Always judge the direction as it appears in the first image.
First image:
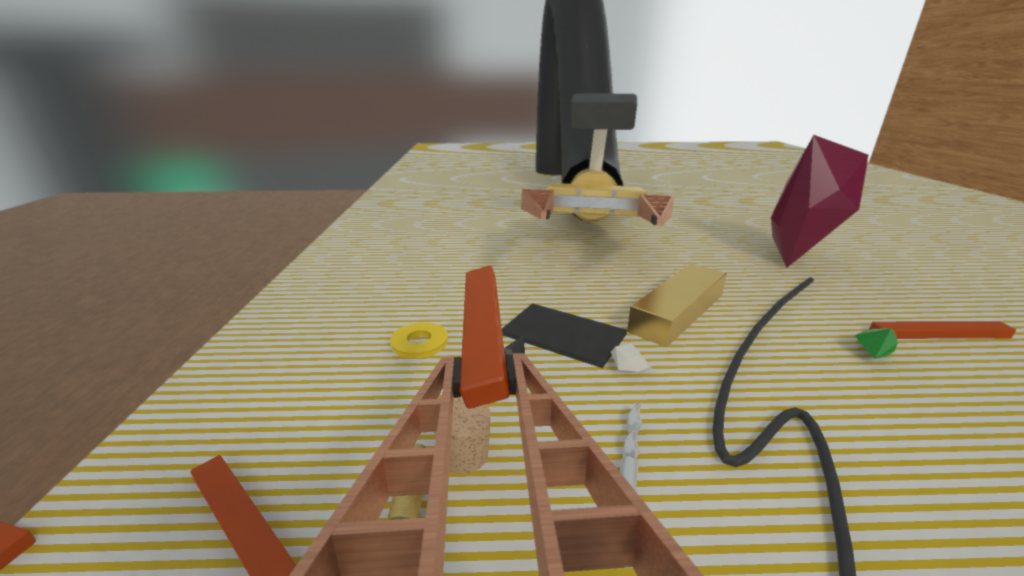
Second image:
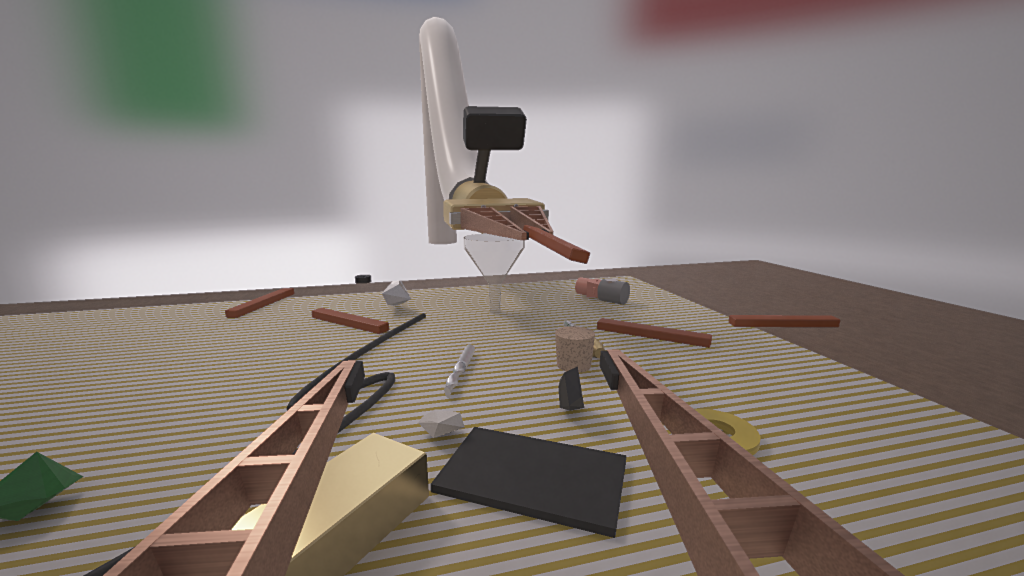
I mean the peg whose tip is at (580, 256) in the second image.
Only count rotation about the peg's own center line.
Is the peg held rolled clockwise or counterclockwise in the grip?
counterclockwise
